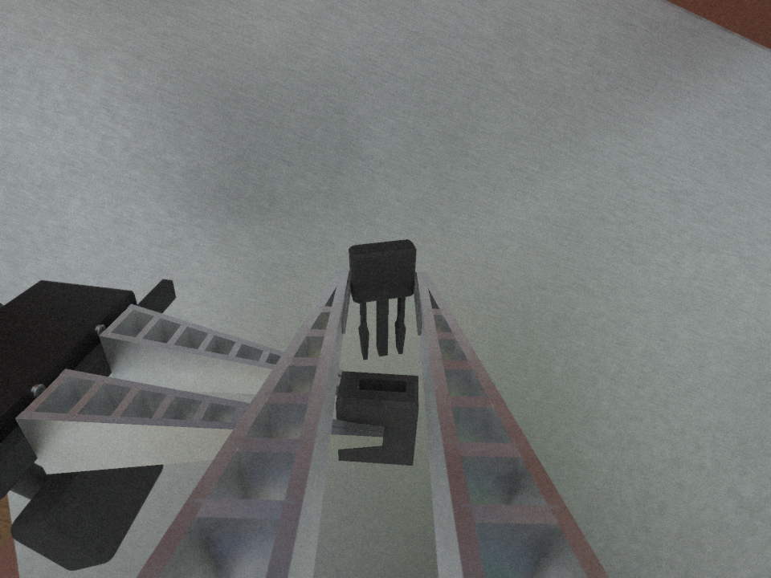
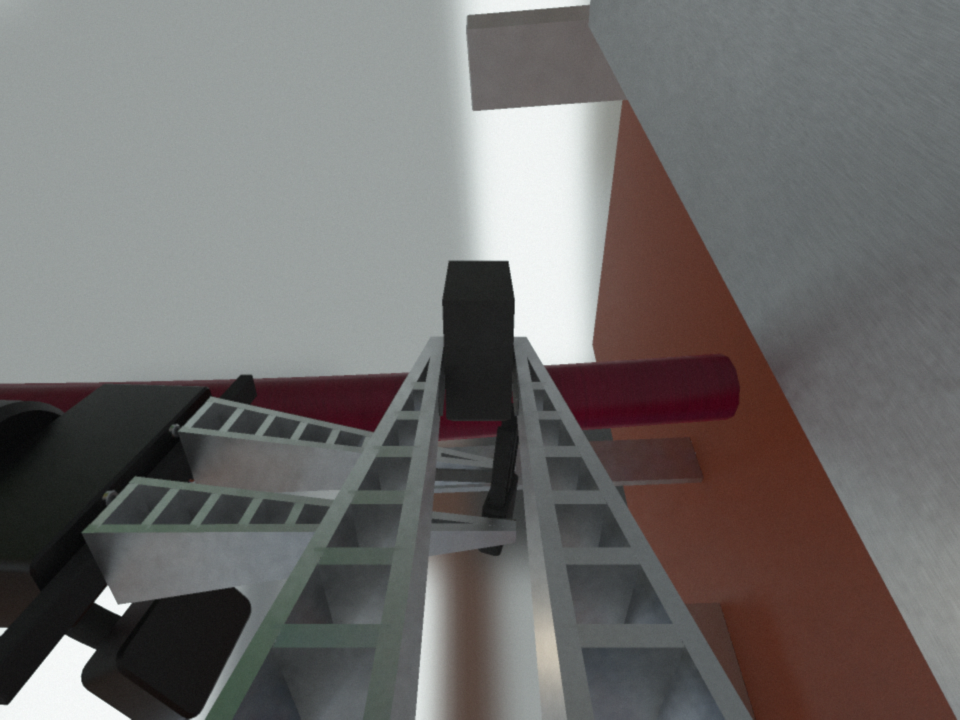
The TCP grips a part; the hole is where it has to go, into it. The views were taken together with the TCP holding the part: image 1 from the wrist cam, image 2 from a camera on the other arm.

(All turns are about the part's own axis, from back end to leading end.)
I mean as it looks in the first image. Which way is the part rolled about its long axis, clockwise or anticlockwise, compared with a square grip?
Anticlockwise

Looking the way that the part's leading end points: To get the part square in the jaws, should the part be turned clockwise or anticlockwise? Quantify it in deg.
13° clockwise

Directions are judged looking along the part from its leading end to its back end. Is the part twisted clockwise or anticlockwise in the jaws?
Clockwise
